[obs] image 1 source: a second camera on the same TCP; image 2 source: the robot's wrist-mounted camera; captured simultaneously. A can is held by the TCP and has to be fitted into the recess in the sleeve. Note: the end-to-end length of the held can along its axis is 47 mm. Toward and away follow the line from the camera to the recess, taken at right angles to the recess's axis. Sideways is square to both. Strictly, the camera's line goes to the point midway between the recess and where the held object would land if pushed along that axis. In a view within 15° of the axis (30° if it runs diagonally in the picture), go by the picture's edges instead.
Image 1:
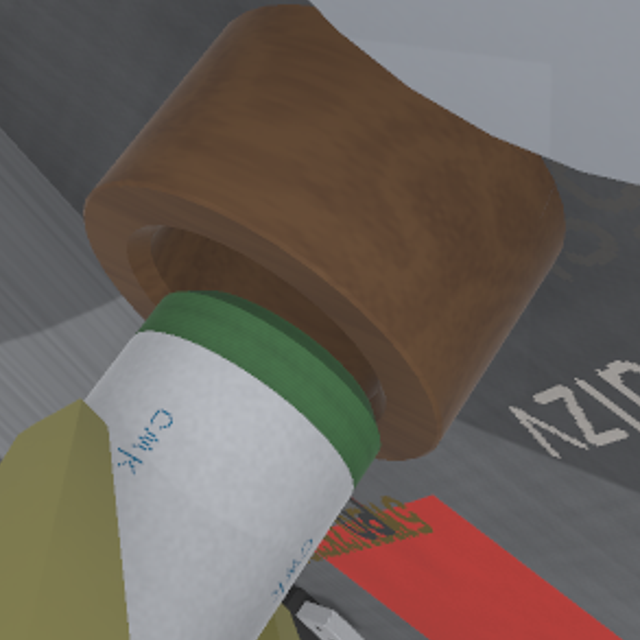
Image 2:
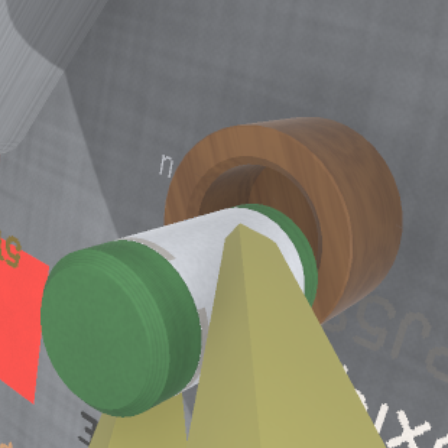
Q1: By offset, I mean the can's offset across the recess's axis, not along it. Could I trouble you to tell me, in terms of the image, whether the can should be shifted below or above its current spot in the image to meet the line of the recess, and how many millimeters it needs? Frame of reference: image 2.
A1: Above, 7 mm
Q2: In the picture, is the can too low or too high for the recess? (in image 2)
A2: It's too low in the picture.
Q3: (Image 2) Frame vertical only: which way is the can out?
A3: Toward the bottom
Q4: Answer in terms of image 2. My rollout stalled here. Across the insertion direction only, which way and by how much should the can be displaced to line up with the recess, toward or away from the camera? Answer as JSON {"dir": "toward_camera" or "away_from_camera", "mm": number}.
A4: {"dir": "away_from_camera", "mm": 3}
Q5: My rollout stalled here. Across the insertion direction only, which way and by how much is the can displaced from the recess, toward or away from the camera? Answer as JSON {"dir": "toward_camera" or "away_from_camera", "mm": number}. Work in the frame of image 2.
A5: {"dir": "toward_camera", "mm": 3}
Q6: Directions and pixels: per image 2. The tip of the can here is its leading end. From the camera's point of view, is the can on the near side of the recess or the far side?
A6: The near side.
